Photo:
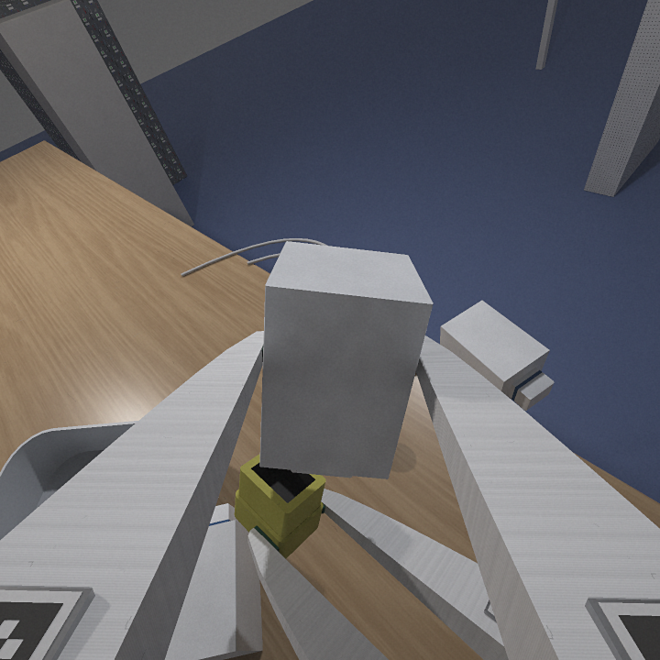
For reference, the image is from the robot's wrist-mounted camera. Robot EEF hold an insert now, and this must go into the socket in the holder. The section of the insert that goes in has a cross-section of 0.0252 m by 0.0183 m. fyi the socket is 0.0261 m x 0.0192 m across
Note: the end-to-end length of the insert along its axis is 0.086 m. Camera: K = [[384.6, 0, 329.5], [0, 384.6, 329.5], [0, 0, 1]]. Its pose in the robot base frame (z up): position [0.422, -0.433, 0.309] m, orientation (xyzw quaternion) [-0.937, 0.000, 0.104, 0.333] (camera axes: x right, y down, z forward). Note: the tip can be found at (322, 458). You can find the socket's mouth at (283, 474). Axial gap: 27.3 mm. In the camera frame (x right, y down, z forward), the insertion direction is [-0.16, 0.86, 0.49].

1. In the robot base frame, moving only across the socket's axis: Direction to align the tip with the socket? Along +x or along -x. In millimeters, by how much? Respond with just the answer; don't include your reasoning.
16.2 mm -x

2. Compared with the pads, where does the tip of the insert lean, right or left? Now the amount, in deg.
6° left

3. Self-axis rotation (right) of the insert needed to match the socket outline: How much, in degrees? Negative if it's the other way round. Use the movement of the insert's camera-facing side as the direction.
-39

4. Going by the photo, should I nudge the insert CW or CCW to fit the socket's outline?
Nudge it 39° CW.

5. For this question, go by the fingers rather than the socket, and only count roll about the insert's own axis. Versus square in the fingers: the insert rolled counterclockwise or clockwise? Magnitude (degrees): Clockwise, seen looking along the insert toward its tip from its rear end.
0°

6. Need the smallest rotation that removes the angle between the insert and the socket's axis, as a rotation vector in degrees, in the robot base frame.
[1, 3, -2]

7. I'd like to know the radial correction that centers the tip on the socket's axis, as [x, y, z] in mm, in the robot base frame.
[-16.2, 11.4, 0.9]

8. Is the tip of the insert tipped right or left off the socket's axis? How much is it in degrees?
3° right

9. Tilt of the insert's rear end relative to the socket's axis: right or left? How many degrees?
3° left

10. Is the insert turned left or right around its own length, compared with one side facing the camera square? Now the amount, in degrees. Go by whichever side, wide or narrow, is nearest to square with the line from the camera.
3° right

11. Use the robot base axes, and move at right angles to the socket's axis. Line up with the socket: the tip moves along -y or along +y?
+y

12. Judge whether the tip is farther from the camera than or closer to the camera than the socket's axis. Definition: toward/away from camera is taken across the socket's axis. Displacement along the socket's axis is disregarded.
Closer

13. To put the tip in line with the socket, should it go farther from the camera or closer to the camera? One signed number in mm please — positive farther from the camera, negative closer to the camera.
11.2
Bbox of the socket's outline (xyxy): [250, 448, 315, 503]
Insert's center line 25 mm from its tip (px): (328, 413)
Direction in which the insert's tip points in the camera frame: [-0.11, 0.88, 0.47]
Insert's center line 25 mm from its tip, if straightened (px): (331, 415)
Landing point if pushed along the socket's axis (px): (313, 499)
